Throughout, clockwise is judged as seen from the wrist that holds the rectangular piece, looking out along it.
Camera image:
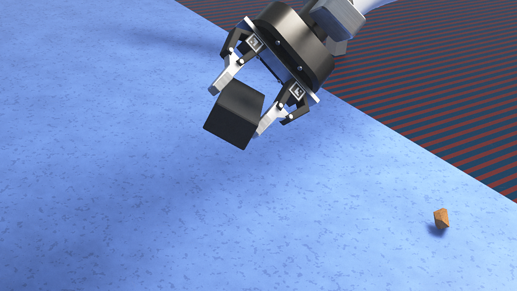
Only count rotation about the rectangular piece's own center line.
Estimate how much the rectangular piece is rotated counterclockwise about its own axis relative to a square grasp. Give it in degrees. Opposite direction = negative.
-19
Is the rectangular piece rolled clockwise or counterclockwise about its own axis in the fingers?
clockwise
